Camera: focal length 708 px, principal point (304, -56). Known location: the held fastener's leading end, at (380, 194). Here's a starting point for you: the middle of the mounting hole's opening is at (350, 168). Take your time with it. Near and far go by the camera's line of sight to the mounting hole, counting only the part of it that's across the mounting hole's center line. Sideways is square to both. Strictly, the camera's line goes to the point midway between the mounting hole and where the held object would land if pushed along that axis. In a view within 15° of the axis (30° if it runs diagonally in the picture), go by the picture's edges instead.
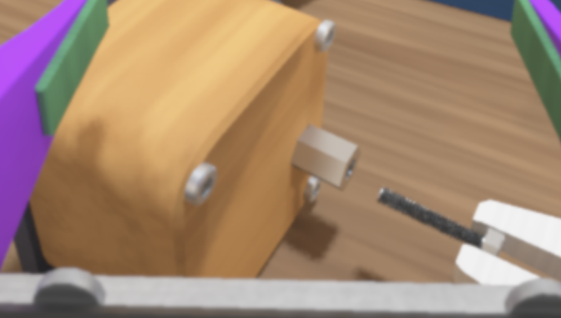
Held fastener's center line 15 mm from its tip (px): (446, 226)
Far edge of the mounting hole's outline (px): (352, 169)
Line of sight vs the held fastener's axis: 81°
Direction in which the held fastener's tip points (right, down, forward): [-0.87, -0.31, 0.37]
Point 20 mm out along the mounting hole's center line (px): (434, 208)
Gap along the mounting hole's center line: 8.6 mm
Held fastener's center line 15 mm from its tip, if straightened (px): (446, 225)
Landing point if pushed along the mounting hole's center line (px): (344, 177)
